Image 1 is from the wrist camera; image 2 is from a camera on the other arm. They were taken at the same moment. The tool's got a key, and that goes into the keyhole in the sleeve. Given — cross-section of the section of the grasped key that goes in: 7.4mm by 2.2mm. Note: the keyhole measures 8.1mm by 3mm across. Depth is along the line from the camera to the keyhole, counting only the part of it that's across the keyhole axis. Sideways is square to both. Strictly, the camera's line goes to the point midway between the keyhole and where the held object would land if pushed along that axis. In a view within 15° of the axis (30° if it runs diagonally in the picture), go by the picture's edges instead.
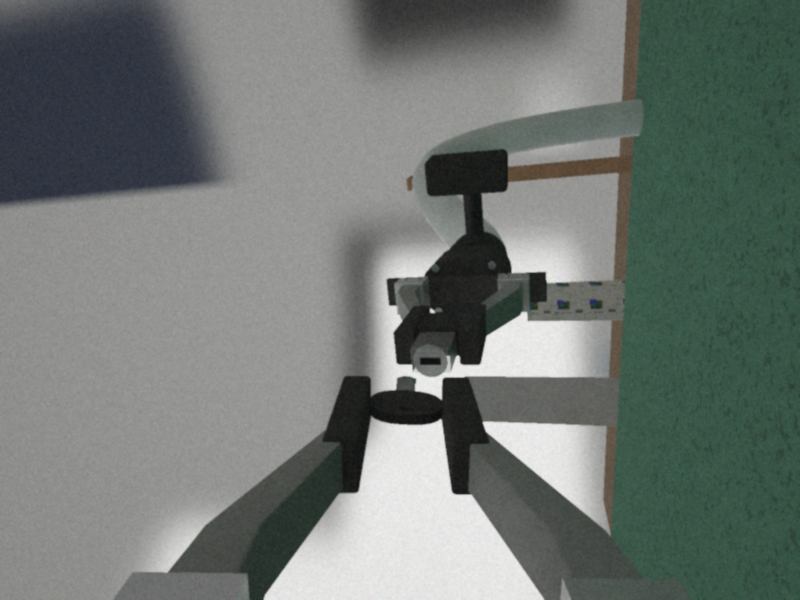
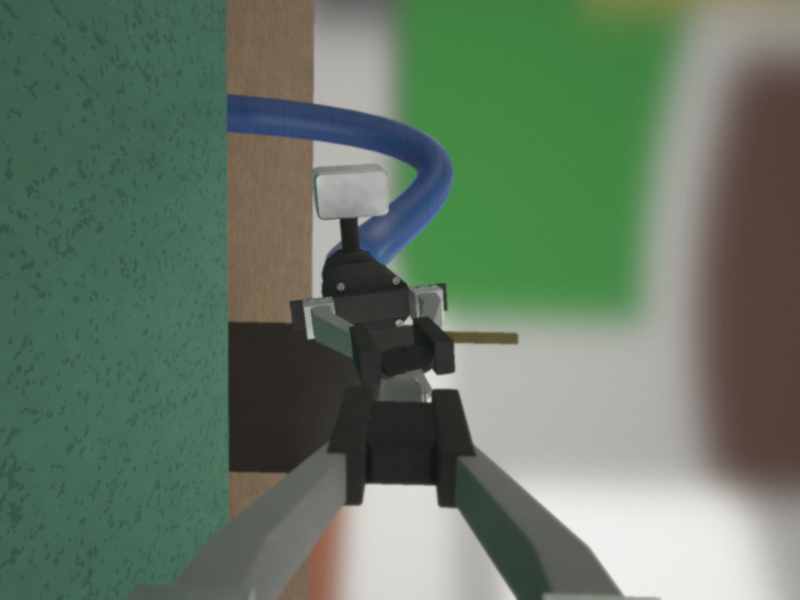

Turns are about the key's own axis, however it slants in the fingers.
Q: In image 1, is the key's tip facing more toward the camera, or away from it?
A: away
